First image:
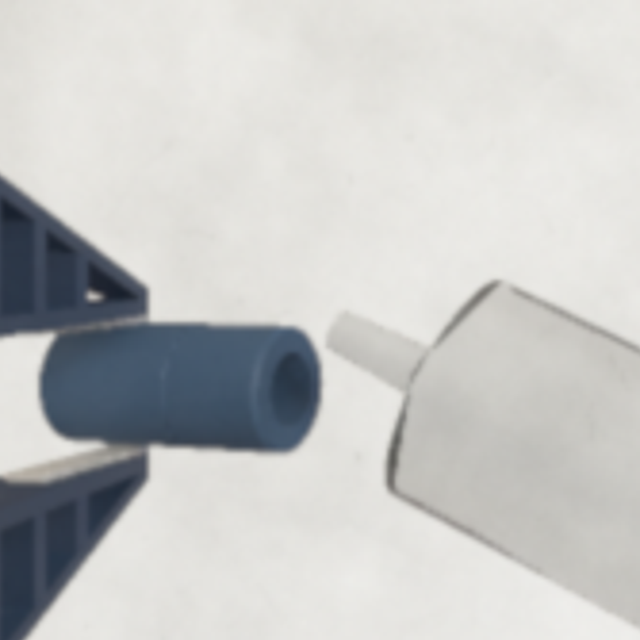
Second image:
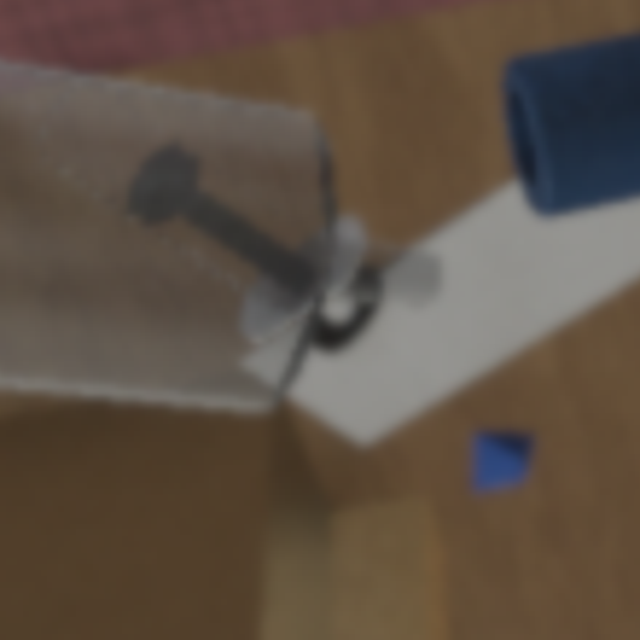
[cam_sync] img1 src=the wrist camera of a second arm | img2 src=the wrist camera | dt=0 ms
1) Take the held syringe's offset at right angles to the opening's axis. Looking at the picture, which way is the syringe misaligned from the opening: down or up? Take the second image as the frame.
Down

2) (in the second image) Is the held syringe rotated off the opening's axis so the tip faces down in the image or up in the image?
down

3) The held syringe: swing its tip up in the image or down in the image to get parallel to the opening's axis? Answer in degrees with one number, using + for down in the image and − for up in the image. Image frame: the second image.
-18

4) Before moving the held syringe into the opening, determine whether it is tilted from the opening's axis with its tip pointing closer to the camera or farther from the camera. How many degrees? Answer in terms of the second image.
farther, 16°

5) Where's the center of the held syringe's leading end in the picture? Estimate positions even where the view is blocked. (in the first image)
(337, 329)

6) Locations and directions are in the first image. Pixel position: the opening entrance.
(291, 389)

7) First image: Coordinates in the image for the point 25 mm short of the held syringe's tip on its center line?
(588, 457)

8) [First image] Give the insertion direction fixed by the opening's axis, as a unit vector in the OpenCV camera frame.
[-0.95, 0.00, 0.32]

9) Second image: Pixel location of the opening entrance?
(522, 138)

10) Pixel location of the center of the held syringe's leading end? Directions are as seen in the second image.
(432, 279)

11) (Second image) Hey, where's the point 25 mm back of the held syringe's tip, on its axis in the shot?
(89, 234)

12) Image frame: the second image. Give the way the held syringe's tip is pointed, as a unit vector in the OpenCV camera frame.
[0.87, 0.19, 0.45]

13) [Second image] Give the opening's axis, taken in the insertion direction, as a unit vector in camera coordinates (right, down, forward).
[0.95, -0.17, 0.24]

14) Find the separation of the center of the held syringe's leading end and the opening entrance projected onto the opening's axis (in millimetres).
8.3 mm

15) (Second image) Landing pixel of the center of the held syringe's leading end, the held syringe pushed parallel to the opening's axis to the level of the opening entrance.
(543, 255)

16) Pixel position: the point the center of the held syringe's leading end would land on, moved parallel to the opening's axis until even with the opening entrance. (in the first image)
(255, 327)

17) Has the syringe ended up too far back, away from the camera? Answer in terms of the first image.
No

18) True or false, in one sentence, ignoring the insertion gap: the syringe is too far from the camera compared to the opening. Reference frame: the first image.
False, it is not too far from the camera.
